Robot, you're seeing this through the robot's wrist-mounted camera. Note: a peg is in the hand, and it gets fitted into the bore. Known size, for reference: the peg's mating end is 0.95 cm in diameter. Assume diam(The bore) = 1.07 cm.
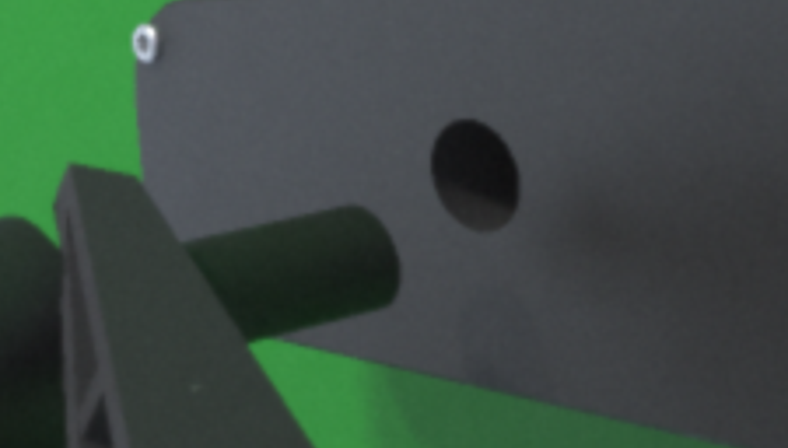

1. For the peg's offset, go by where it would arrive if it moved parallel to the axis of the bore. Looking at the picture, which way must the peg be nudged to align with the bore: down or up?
Up

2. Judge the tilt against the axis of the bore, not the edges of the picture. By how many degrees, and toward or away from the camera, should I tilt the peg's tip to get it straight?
3.2 degrees, away from the camera.

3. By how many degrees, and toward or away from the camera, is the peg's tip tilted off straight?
3.2 degrees, toward the camera.

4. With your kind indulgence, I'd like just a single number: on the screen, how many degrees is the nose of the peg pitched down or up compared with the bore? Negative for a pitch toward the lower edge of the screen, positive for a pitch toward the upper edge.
+3.1°

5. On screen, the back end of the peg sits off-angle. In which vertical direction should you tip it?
Up

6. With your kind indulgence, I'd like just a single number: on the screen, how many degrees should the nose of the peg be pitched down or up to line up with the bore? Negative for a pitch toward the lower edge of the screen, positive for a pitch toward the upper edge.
-3.1°

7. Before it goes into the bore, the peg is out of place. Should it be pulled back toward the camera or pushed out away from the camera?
Pulled back
